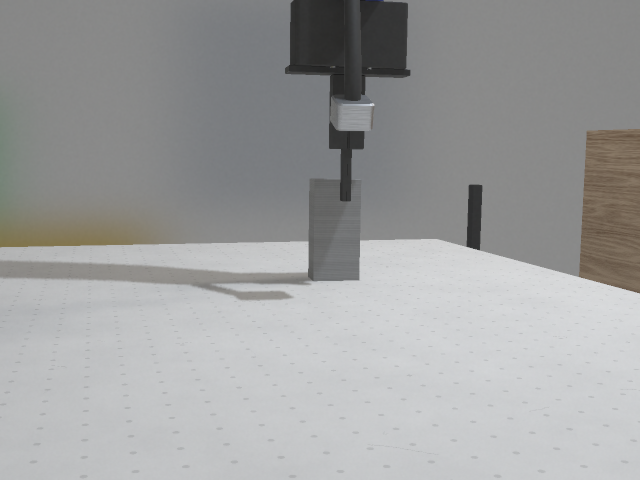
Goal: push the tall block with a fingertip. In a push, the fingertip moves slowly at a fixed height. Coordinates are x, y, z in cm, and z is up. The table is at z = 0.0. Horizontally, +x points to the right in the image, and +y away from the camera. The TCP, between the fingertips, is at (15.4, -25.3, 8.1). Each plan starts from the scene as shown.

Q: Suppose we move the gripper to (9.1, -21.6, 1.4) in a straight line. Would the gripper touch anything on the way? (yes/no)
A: yes

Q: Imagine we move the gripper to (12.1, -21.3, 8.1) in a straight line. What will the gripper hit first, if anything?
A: The tall block
